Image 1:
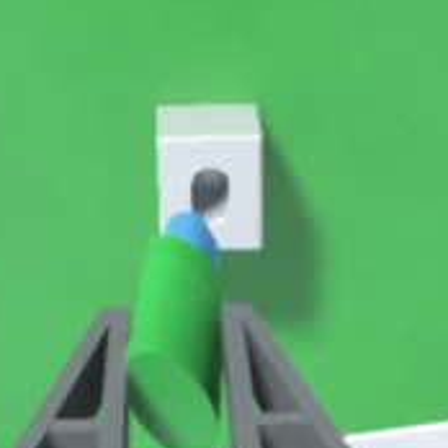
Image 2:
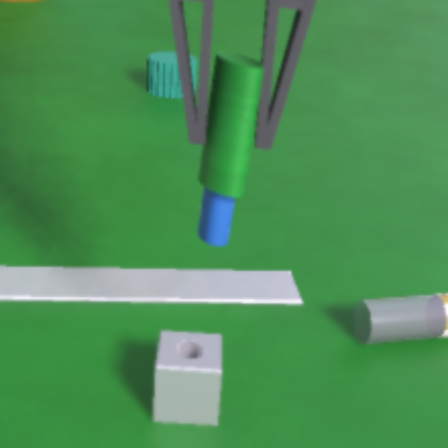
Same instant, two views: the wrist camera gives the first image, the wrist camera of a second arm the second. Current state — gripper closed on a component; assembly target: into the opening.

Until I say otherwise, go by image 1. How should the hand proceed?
Tilt the component's back end 5 deg right and 4 deg toward the camera, pivoting on its tip. Roll it 28 deg clockwise, as seen from its back end. Shift the component 3 mm right and 6 mm away from the camera. Then guide it straight in.
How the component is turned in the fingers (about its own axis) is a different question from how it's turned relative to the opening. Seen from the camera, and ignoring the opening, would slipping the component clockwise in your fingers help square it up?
Yes
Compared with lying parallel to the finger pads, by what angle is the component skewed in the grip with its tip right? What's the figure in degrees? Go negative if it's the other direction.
+5
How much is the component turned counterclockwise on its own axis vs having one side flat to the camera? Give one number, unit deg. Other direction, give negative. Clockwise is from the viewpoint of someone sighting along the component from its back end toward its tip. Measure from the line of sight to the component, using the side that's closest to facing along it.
+36
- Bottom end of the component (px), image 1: [192, 237]
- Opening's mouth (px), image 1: [210, 195]
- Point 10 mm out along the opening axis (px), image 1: [213, 225]
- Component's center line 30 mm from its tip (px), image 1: [173, 386]
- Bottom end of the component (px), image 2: [212, 239]
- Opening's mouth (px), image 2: [189, 349]
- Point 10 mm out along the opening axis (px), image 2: [192, 306]
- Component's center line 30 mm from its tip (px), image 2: [237, 78]
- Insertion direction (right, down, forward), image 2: [-0.08, 0.84, 0.54]
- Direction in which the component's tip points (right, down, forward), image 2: [-0.16, 0.87, 0.47]
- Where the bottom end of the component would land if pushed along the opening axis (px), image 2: [203, 364]
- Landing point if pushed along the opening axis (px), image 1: [187, 153]
